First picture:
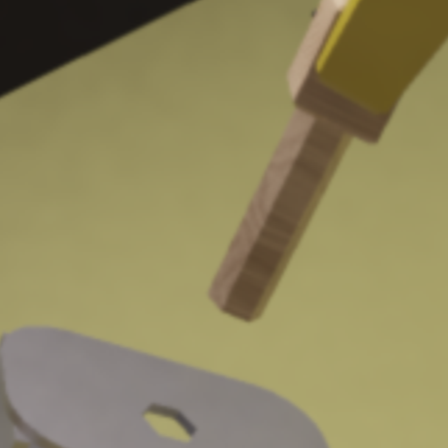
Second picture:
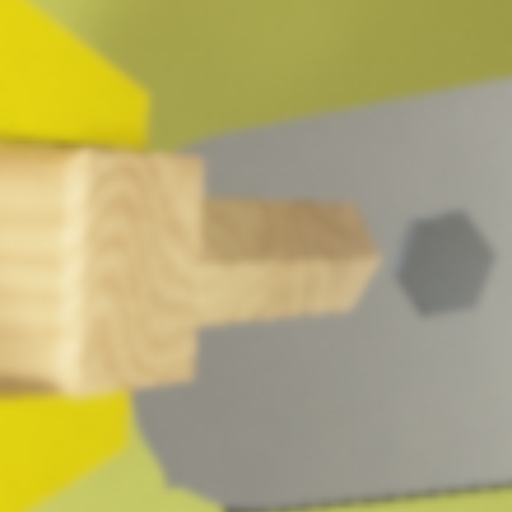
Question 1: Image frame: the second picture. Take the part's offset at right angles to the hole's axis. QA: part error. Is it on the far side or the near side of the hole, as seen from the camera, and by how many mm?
Far side, 1.0 mm
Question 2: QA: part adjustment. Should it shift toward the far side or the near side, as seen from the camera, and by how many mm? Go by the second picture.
Near side, 1.0 mm
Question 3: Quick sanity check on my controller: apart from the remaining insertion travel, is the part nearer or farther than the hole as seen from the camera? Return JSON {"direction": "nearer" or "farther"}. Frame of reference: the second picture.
{"direction": "farther"}
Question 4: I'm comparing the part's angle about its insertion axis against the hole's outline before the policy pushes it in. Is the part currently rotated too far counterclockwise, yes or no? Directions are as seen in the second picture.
No.
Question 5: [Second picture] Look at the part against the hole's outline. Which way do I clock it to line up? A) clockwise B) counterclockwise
B
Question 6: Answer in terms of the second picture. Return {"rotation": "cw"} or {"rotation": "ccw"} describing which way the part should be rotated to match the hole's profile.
{"rotation": "ccw"}
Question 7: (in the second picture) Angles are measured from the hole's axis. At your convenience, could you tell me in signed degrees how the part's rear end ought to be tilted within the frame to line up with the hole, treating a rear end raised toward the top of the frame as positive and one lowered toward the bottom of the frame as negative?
+3°
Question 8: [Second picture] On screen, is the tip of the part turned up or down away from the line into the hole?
up
